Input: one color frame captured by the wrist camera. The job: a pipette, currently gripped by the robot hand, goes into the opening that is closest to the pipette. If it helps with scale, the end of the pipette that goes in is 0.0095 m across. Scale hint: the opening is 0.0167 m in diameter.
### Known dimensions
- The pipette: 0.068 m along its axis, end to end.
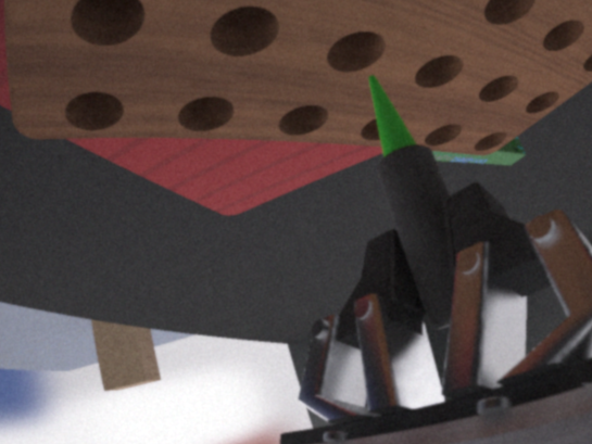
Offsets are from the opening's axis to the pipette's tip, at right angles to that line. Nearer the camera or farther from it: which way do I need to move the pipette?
Nearer the camera.
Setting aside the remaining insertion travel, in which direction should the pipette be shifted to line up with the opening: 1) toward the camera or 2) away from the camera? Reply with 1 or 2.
1
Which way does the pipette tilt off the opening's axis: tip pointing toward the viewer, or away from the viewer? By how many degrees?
0 degrees
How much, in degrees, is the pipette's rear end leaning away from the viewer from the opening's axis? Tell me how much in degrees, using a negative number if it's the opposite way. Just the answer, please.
0
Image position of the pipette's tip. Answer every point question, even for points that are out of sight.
(371, 77)
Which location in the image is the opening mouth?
(356, 52)
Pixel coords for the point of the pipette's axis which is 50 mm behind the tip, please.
(436, 246)
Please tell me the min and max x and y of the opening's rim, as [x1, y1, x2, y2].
[327, 31, 385, 72]
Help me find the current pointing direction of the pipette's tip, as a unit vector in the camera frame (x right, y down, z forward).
[-0.31, -0.91, 0.28]
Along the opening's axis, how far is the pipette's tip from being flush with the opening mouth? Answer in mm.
7.5 mm
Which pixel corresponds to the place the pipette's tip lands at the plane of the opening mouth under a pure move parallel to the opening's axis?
(364, 57)
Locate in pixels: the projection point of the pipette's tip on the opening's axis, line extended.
(364, 72)
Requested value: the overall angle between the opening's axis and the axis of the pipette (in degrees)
0 degrees
